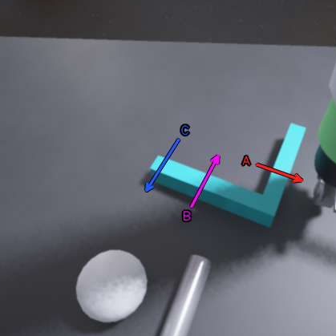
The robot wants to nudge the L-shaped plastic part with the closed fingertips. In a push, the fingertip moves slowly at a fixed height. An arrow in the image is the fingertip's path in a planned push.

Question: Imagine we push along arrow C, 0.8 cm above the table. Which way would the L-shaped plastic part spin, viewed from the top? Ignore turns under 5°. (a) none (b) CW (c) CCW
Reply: c
